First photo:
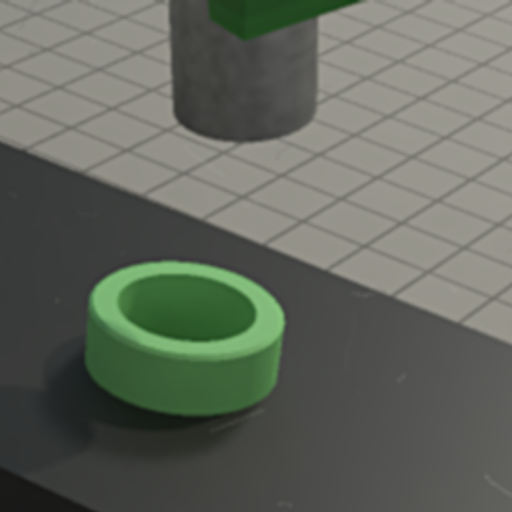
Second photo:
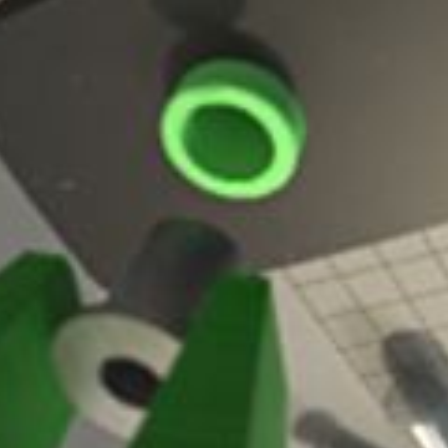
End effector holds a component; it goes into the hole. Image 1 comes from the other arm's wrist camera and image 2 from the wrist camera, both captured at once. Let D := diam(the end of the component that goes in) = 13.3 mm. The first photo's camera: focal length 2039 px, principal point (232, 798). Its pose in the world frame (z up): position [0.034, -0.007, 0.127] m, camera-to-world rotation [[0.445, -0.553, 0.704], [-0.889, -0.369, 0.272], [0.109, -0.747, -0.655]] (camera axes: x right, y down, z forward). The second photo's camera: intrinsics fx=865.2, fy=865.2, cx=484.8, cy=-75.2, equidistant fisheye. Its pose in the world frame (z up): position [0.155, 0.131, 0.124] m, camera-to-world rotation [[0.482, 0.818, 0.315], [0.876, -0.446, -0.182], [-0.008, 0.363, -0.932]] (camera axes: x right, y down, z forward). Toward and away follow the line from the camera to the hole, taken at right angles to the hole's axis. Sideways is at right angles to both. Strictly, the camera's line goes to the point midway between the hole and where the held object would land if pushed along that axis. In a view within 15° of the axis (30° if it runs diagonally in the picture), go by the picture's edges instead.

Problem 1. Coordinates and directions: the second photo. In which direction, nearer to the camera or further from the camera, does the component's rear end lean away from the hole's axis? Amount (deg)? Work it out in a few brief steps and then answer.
If it were straight, the component would be seen about 48° from end-on
It's seen about 40° from end-on
Its rear end leans 48 - 40 = 8° nearer to the camera, so its tip points further from the camera
Answer: 8° nearer
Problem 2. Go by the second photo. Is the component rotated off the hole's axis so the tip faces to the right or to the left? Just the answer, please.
Right
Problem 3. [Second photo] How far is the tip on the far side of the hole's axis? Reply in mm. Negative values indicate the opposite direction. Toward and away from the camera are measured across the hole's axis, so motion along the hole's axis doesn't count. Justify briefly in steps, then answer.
The second photo: tip at (193, 263), hole at (227, 144)
The first photo: tip at (245, 107), hole at (187, 307)
Let g be the gap along the axis, d the offset away from the second photo's camera, and s the offset to the right in the second photo
s ≈ 2.0 mm
In the second photo it looks 15.1 mm out along the axis: 0.64 g + 0.77 d - 0.01 s = 15.1
In the first photo it looks 18.2 mm out along the axis: 0.89 g + 0.08 d + 0.46 s = 18.2
Solving: g = 19.1 mm, d = 3.8 mm
Answer: 3.8
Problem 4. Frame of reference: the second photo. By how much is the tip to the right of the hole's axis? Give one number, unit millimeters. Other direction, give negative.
2.0
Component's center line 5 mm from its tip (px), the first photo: (244, 54)
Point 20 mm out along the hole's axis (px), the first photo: (208, 105)
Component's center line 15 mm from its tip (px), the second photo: (154, 340)
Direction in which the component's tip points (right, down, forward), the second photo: [0.00, -0.22, 0.98]
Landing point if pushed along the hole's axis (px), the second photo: (232, 168)
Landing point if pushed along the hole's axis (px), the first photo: (222, 298)
